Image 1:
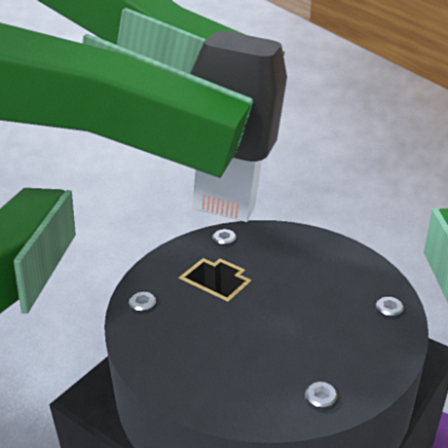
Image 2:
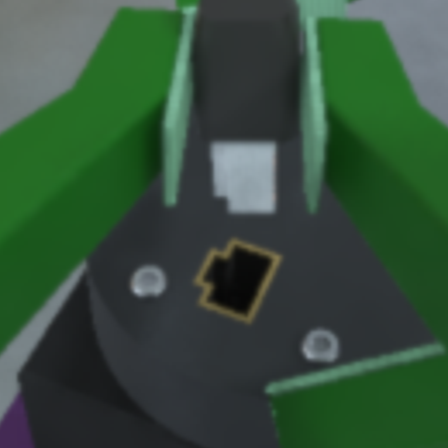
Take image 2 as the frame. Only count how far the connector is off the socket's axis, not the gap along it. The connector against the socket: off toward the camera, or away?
away
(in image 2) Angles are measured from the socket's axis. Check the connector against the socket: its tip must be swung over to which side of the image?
Left
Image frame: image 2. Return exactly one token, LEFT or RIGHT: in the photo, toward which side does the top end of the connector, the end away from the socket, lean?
LEFT
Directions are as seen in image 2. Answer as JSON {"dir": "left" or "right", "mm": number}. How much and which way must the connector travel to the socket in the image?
{"dir": "left", "mm": 1}
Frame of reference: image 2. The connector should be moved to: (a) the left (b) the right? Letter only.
a
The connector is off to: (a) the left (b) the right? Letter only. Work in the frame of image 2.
b
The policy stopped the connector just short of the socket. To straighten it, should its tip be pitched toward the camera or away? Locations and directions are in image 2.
Its tip should be pitched away from the camera.
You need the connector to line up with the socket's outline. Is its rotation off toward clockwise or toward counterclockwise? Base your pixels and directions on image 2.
It's off toward counterclockwise.
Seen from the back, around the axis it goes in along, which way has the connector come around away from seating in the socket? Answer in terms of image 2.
Counterclockwise
